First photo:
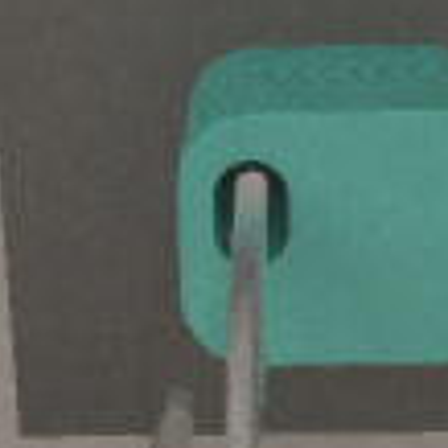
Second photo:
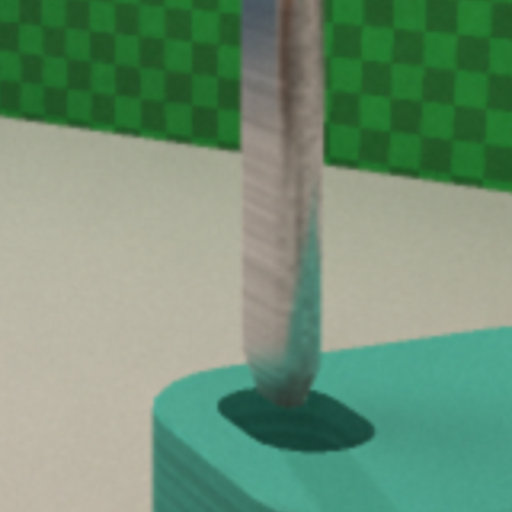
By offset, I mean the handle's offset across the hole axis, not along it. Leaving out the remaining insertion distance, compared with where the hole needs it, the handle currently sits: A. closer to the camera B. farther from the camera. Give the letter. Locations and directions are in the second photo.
B
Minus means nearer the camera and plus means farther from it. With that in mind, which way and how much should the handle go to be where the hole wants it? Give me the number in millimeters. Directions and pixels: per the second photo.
-3 mm
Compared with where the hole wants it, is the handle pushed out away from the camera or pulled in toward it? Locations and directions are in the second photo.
Pushed out
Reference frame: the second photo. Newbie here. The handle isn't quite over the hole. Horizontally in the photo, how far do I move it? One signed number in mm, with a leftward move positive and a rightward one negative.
-1 mm
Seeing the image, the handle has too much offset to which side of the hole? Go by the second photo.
The left
